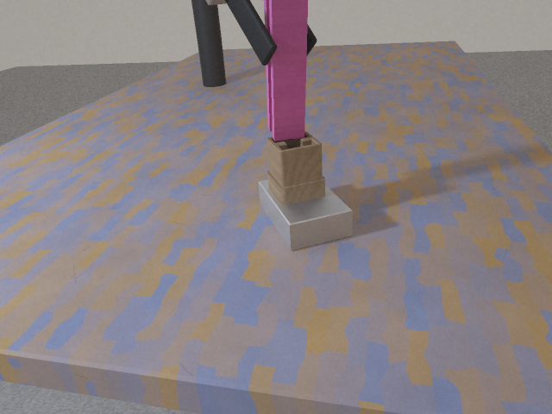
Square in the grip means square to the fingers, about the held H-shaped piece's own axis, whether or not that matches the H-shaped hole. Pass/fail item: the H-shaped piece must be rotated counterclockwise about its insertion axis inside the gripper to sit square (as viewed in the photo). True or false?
True

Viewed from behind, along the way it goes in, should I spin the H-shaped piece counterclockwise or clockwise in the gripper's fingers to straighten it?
counterclockwise

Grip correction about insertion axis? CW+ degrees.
-25.2°

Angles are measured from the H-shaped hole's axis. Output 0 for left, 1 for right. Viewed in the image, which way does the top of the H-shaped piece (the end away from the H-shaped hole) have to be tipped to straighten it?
0

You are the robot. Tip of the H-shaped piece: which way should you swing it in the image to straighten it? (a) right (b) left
a

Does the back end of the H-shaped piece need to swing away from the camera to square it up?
Yes

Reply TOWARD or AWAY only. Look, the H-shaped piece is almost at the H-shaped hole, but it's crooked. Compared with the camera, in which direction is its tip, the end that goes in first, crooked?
AWAY

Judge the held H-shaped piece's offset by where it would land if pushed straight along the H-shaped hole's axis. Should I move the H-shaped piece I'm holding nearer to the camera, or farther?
I should move it nearer.

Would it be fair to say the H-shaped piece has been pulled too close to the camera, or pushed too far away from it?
pushed

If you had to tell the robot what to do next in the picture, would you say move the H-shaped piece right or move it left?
I'd say move it right.
